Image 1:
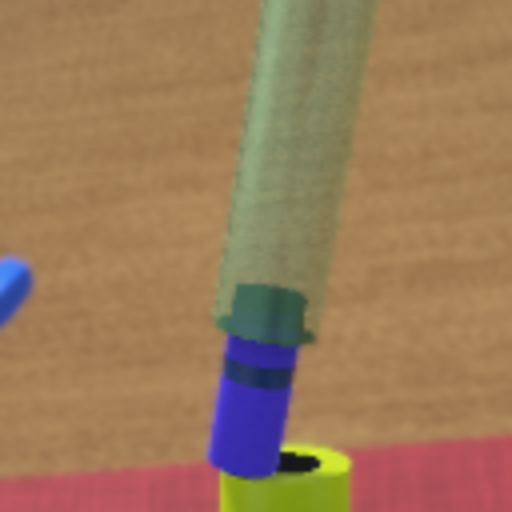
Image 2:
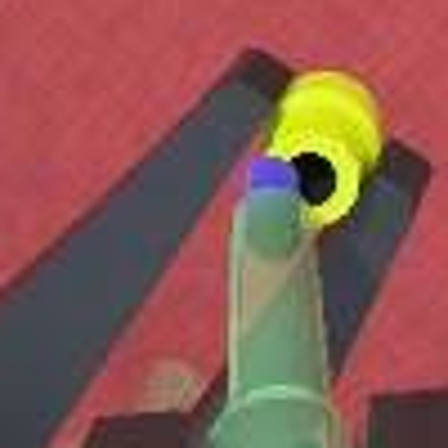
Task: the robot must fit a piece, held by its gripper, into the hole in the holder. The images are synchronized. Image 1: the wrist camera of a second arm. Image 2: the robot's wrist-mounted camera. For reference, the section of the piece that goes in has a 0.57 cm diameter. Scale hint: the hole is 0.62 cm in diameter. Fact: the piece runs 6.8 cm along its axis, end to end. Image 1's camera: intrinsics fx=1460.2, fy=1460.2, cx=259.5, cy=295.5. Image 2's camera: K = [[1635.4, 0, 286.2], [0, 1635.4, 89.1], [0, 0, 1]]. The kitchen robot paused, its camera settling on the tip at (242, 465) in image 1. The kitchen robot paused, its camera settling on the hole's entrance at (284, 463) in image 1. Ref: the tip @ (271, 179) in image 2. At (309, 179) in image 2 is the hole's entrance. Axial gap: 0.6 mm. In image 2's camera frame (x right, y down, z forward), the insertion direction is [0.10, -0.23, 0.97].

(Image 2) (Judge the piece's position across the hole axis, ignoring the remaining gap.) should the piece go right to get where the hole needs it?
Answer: yes
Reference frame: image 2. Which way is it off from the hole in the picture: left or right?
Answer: Left
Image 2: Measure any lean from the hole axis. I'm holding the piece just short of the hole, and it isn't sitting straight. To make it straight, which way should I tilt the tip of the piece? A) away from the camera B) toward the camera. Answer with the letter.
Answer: A
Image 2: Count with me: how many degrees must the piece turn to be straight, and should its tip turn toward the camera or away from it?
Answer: 5 degrees, away from the camera.
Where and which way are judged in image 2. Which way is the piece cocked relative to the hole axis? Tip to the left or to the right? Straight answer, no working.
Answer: Left
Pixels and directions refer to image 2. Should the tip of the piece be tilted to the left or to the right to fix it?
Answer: The tip should be tilted to the right.
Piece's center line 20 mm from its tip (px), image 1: (283, 219)
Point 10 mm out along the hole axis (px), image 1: (283, 342)
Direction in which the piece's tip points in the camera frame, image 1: [-0.16, 0.96, 0.21]
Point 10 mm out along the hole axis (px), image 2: (301, 207)
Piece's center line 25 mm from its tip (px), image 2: (275, 287)
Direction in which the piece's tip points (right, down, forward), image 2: [-0.02, -0.35, 0.94]
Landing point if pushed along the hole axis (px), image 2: (272, 177)
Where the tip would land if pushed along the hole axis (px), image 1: (242, 472)
